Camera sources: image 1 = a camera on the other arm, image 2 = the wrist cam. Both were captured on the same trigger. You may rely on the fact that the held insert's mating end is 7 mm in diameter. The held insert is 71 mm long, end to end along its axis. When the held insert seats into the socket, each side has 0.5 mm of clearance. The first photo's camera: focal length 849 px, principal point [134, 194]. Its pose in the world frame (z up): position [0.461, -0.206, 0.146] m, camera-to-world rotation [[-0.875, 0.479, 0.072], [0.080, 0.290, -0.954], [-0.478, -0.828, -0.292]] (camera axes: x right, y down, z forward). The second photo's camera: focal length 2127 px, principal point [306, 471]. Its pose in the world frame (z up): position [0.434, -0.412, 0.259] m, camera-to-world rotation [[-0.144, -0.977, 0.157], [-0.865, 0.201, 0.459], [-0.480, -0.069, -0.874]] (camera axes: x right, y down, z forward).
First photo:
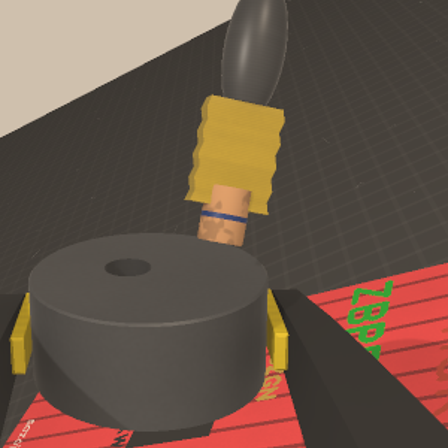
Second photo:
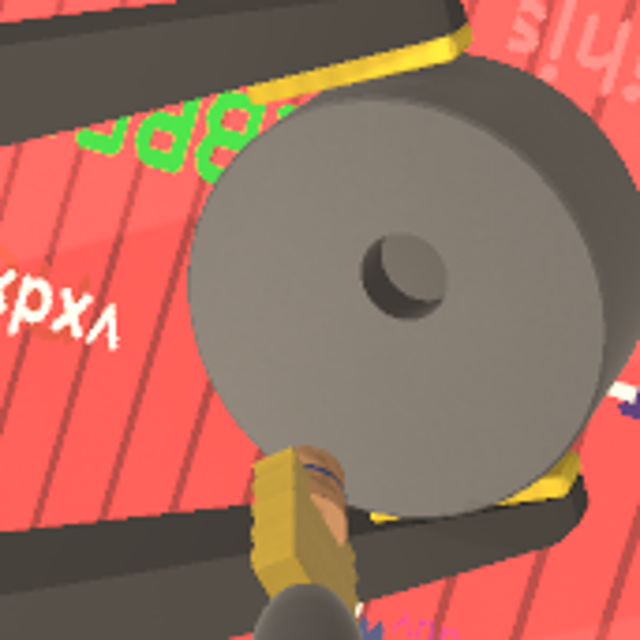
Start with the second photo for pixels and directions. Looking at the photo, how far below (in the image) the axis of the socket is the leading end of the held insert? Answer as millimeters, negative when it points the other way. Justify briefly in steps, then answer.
Tip at [304, 478], socket at [404, 277]
Gap along the axis ≈ 8.2 mm
Pushed straight in, it lands at [336, 443]
Its miss has a component of 175.4 px down in the image
Scale that way ≈ 10.47 px/mm
Offset = 175.4 / 10.47 = 16.8 mm
Answer: +16.8
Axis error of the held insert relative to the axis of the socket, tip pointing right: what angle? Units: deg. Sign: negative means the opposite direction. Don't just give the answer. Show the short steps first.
Tip at [304, 478]
20 mm back along its center line: [306, 605]
If it were straight, that would be at [214, 577]
The difference has a component of 86.3 px right
At about 11.81 px/mm, that's 86.3 / 11.81 = 7.3 mm
Its back end leans asin(7.3 / 20) = 21° that way, so its tip points left
Answer: -21
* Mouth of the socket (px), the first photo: [128, 267]
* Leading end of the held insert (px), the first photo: [219, 242]
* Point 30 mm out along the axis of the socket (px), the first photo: [123, 89]
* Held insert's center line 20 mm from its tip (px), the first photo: [242, 113]
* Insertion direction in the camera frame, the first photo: [0.02, 0.96, 0.29]
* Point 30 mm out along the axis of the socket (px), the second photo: [275, 402]
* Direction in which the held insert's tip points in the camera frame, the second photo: [-0.01, -0.50, 0.86]
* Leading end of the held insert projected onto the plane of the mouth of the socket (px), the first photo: [218, 291]
